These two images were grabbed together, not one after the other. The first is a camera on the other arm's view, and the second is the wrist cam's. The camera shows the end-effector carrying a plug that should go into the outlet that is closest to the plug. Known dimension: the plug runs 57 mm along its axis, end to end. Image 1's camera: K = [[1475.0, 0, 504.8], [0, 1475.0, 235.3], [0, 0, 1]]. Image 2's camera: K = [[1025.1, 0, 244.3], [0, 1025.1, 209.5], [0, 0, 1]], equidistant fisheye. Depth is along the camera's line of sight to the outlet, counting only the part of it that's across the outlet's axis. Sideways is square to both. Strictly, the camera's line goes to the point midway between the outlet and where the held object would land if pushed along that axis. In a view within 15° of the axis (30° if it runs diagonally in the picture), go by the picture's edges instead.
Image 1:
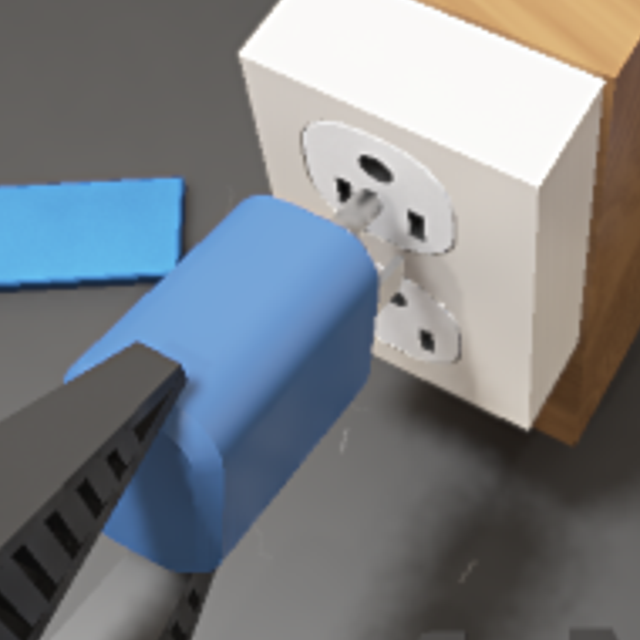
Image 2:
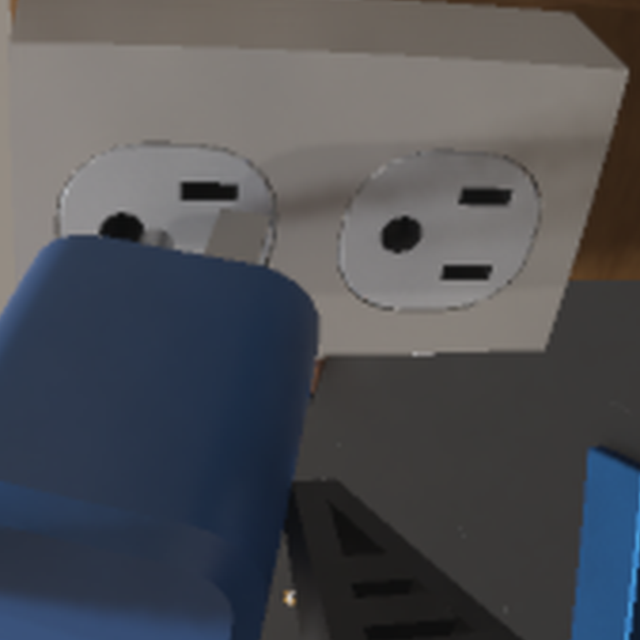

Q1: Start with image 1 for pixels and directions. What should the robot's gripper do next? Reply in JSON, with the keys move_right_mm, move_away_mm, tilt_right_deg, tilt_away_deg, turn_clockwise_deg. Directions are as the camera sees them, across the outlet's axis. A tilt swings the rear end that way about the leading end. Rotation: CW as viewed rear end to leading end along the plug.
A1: {"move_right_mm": -1.7, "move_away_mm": -4.0, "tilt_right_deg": 6, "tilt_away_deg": 16, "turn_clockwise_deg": 0}
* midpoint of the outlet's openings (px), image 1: (378, 191)
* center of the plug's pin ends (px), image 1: (367, 228)
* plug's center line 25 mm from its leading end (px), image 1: (275, 329)
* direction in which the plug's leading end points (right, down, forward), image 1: [0.45, -0.57, 0.69]
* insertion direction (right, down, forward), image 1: [0.47, -0.75, 0.46]
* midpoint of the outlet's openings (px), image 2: (166, 232)
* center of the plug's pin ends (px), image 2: (202, 250)
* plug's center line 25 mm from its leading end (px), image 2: (154, 374)
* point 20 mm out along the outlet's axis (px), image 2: (175, 328)
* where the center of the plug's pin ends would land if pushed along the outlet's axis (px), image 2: (199, 231)
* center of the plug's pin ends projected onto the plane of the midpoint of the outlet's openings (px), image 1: (381, 207)
